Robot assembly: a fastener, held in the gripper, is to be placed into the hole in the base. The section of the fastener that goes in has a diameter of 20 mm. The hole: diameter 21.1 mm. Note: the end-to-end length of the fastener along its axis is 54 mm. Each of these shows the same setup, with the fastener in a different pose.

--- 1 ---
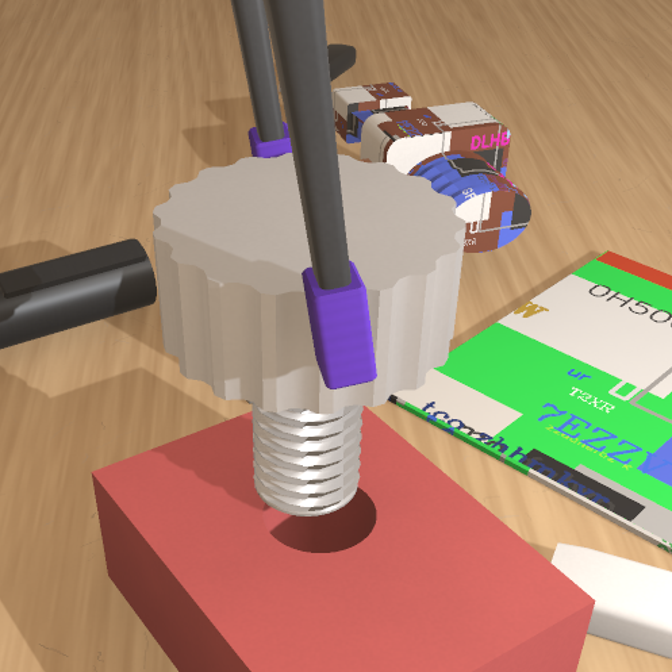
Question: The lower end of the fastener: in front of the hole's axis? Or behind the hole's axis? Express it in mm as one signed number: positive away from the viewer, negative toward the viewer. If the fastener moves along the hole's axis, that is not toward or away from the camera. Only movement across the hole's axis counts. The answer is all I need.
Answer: 5.8
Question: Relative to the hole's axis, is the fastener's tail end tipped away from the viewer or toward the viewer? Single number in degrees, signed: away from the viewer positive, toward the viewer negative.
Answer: 0
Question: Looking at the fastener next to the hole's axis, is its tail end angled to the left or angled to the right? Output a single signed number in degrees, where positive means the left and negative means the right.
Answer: 0
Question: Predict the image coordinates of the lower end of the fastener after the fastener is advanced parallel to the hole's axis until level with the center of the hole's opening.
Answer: [306, 492]
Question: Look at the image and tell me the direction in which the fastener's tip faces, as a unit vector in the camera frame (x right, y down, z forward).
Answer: [-0.03, 0.76, 0.65]
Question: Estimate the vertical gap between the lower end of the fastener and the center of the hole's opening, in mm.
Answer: 2.2 mm

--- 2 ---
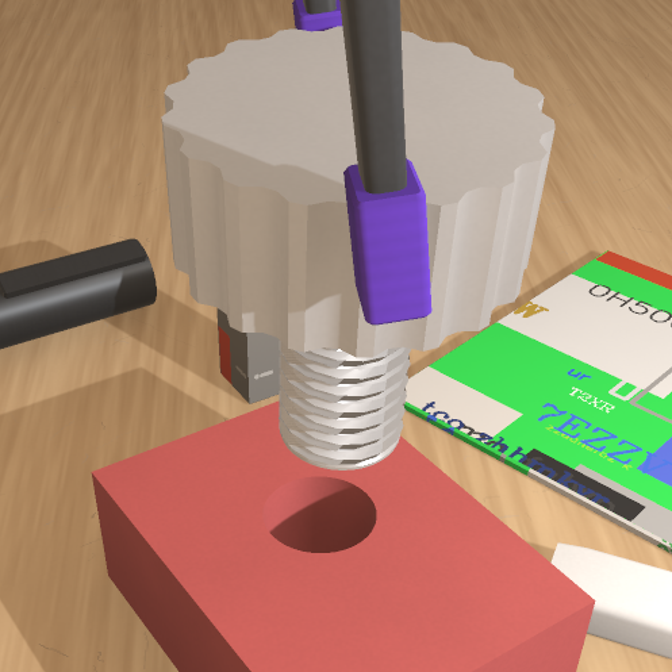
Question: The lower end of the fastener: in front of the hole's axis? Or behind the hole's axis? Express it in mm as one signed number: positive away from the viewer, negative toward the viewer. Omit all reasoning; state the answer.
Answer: -10.6
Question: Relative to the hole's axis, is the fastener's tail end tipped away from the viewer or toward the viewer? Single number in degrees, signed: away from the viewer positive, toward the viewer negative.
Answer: -5
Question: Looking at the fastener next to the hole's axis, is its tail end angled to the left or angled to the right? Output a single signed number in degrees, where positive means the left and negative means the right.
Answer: -1
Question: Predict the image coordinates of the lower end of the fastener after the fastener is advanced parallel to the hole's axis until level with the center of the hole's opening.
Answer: [335, 554]
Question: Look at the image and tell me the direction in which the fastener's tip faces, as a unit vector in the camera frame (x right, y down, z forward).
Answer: [-0.04, 0.70, 0.71]
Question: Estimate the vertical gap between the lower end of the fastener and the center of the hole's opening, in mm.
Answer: 27.6 mm

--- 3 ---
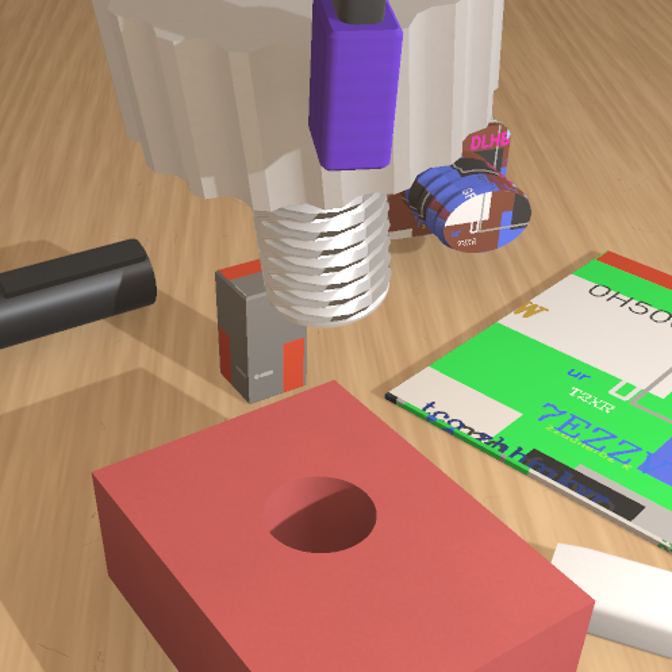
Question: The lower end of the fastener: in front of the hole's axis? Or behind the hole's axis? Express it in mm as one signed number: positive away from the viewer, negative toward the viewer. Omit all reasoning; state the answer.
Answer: -0.1
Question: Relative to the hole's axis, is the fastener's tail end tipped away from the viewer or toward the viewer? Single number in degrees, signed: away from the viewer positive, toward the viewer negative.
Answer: -13
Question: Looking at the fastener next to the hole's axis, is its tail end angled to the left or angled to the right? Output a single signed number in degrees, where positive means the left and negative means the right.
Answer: 5
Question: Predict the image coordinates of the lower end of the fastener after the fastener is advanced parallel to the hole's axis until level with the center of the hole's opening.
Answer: [322, 513]
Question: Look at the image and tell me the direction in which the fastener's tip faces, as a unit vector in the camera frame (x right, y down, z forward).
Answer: [0.06, 0.59, 0.81]
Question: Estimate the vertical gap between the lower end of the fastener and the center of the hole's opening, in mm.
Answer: 47.6 mm

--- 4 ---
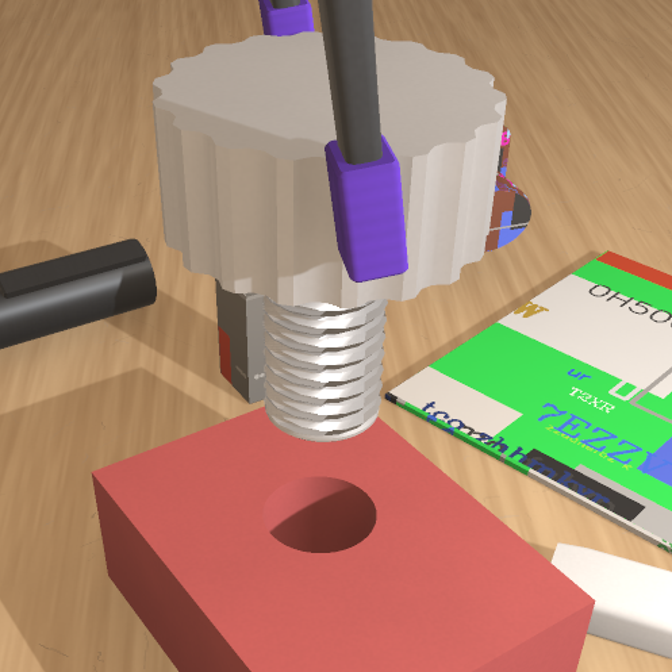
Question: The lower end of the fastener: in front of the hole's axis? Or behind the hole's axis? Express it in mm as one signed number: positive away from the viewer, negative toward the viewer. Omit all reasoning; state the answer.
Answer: 0.0
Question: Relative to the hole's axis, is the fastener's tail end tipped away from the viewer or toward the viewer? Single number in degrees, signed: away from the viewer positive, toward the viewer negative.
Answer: 0
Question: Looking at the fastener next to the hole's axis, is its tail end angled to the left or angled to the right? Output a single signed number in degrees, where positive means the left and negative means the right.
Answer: 0
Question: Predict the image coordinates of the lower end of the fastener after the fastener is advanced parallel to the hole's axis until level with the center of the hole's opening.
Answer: [319, 513]
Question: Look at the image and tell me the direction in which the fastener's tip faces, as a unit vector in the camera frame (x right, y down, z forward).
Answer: [-0.03, 0.76, 0.65]
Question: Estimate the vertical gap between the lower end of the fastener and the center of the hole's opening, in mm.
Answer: 23.9 mm

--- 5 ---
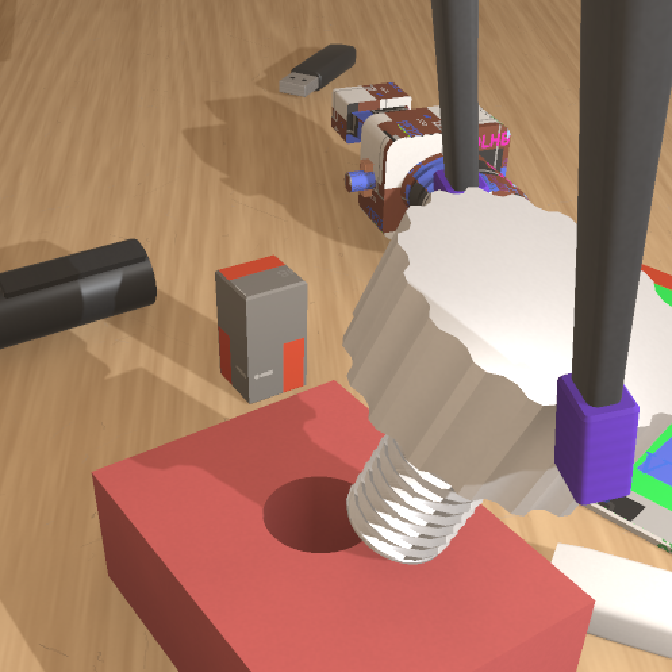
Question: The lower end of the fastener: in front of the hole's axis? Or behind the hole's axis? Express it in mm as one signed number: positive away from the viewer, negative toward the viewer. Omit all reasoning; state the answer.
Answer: -5.4
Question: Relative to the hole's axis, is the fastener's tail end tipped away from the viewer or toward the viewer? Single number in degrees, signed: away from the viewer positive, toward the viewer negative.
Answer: -7
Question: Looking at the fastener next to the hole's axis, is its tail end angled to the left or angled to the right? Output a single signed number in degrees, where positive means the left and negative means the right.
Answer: -21
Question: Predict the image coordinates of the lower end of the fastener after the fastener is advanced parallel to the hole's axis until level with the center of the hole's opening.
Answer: [394, 537]
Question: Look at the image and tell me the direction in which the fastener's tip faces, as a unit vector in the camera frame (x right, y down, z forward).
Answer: [-0.37, 0.61, 0.70]
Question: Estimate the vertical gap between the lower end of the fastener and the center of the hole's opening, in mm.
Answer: 4.1 mm

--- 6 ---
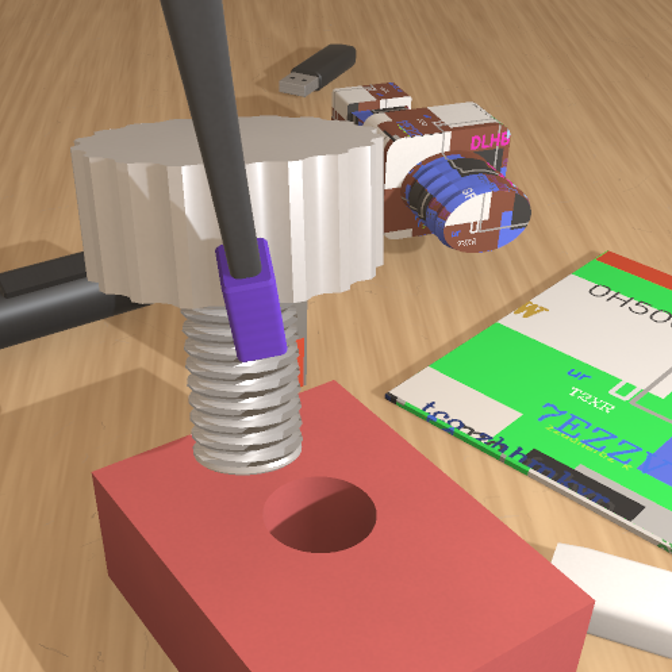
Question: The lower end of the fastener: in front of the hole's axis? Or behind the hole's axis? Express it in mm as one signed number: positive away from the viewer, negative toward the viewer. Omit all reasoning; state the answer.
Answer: 3.1
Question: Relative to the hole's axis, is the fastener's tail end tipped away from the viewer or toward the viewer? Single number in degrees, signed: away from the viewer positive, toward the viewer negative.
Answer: 14
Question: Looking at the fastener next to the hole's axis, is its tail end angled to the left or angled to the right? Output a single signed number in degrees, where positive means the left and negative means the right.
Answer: 2
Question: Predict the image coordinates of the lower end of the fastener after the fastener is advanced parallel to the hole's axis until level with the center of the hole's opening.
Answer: [250, 502]
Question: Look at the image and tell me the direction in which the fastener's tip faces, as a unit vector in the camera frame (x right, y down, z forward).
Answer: [0.02, 0.89, 0.46]
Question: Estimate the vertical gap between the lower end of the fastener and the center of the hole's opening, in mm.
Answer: 12.0 mm

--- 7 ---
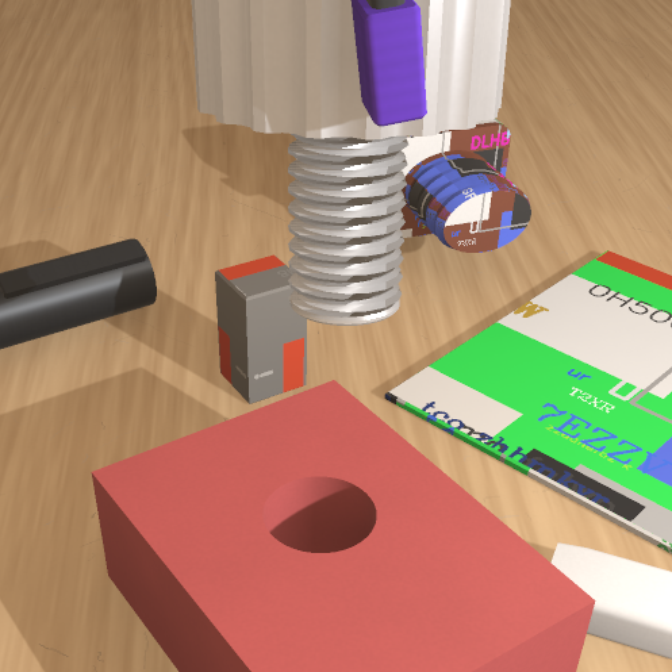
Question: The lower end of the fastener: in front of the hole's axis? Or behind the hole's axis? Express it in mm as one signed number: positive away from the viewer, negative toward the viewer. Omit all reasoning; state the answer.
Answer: 16.9
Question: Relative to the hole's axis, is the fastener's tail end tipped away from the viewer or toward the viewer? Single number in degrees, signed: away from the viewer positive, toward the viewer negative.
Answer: 9
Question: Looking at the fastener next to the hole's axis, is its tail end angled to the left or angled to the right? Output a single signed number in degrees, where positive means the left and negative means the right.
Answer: 1
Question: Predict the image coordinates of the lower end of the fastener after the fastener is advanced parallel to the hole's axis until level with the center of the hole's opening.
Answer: [339, 455]
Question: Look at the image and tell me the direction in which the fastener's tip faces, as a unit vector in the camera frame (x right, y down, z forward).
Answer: [-0.01, 0.85, 0.52]
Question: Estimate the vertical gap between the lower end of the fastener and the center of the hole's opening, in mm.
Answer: 33.9 mm

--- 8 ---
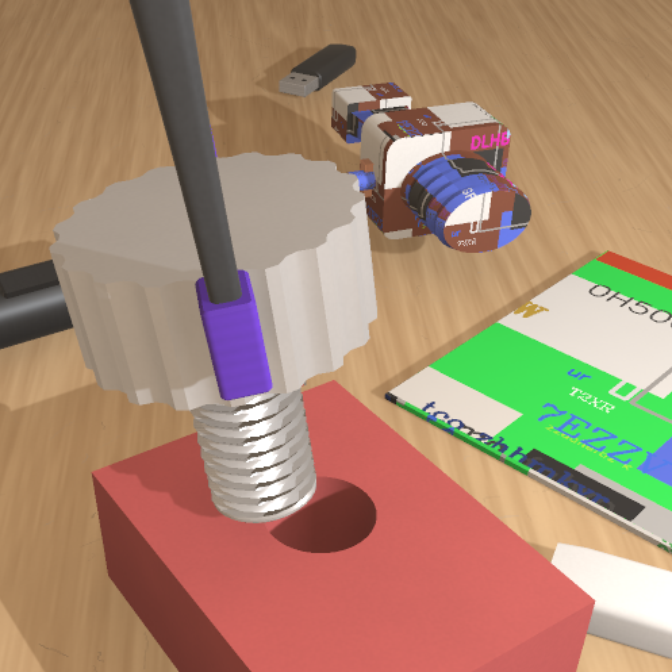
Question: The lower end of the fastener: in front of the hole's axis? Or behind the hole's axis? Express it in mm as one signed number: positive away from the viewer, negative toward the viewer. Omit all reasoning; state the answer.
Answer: 1.8
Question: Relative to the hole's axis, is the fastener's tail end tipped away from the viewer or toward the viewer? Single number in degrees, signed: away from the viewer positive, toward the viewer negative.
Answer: 3
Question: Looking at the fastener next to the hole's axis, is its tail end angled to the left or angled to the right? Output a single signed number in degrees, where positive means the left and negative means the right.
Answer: 8
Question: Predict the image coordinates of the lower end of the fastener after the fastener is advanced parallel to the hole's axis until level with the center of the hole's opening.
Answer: [265, 507]
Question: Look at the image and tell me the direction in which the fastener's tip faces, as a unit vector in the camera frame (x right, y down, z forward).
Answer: [0.12, 0.79, 0.61]
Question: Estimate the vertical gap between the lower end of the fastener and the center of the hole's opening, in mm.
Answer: 3.9 mm
